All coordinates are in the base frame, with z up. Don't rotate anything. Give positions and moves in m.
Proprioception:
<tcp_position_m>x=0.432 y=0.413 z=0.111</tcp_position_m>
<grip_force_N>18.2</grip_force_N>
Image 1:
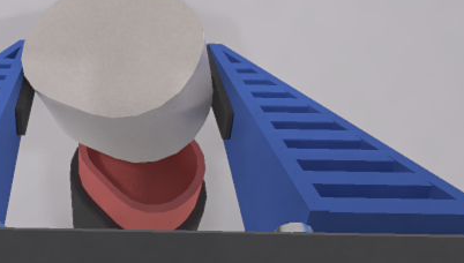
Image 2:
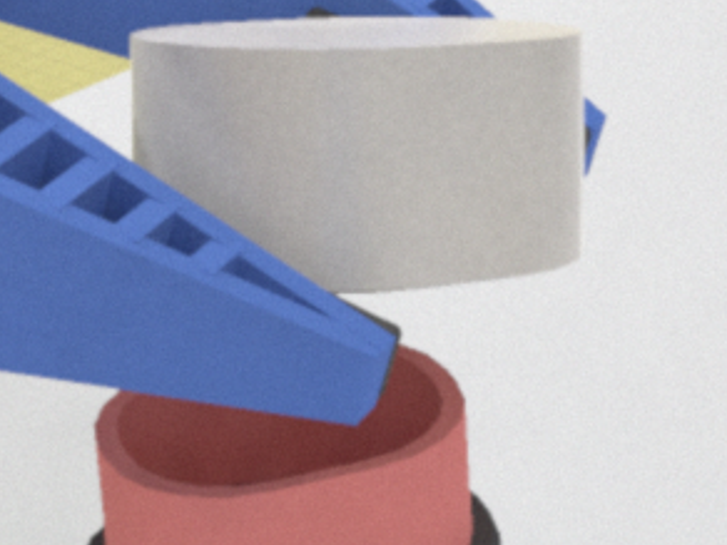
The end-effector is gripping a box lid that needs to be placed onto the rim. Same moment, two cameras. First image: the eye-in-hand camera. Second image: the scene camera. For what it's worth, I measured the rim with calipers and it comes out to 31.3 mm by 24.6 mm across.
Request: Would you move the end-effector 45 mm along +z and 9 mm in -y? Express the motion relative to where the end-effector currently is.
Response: x=0.000 y=-0.009 z=0.045

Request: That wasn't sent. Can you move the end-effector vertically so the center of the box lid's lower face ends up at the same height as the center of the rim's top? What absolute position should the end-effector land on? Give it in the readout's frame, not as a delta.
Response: x=0.432 y=0.413 z=0.097
